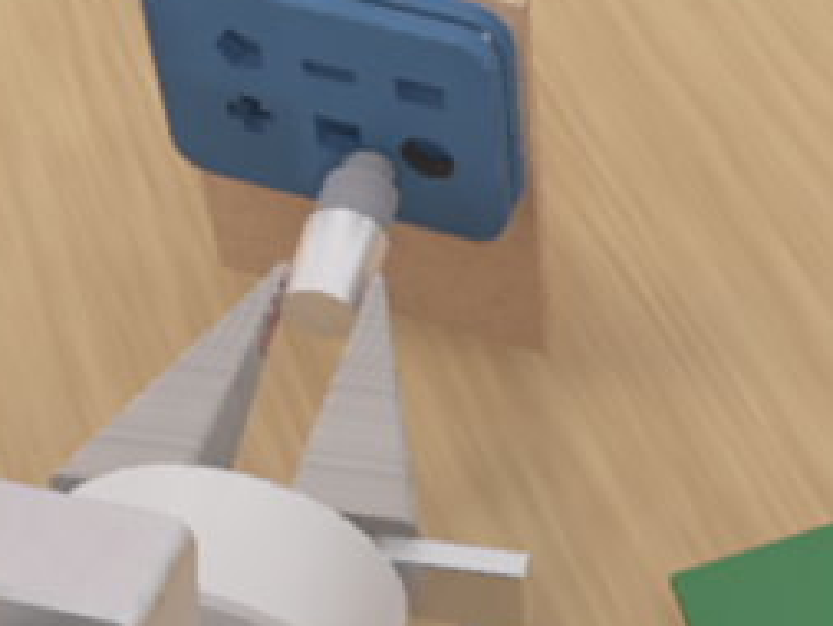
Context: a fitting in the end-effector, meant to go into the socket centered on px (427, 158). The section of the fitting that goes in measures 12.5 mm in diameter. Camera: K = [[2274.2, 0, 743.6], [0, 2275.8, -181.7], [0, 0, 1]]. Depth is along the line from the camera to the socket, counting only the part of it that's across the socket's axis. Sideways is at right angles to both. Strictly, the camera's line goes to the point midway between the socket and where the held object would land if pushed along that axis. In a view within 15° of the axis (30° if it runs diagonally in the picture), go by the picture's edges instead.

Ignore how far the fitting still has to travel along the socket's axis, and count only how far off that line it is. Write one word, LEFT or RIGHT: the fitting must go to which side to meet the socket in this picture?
RIGHT
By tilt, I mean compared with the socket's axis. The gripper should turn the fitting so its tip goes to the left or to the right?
So the tip goes to the right.
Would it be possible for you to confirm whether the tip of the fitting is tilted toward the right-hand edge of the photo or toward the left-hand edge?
It is tilted toward the left-hand edge.
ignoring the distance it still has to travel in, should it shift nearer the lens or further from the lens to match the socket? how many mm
nearer the lens, 8.2 mm
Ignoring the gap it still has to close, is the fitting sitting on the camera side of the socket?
No
